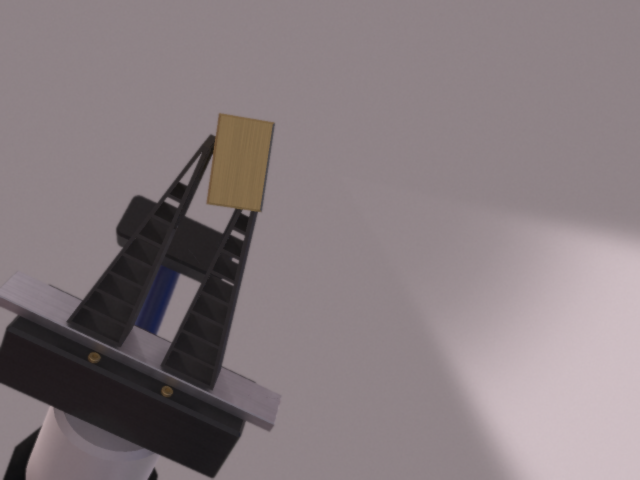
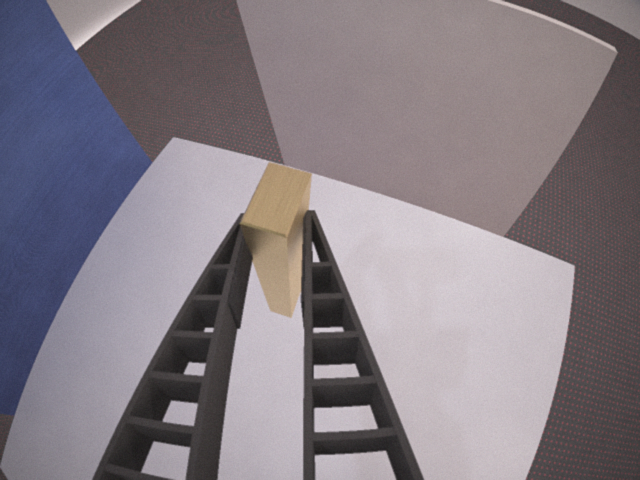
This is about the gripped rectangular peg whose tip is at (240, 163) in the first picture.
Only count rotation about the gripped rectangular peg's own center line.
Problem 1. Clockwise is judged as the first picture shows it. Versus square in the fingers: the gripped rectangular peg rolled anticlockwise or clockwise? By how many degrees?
Anticlockwise, 18°
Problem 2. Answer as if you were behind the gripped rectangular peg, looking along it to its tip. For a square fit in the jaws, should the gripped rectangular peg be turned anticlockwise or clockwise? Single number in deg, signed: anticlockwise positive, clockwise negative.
18
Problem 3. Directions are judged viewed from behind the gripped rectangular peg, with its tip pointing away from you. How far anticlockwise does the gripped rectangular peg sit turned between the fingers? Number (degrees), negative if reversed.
-18
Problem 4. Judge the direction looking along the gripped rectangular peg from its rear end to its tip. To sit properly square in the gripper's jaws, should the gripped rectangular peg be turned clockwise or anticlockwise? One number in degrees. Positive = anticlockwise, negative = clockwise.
18
